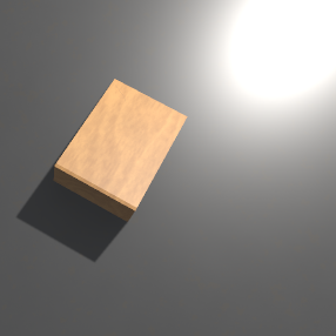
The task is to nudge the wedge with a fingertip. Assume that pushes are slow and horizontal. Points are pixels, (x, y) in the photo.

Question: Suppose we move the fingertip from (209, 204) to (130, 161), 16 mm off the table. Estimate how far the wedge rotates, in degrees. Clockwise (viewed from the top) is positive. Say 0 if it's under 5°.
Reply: 0
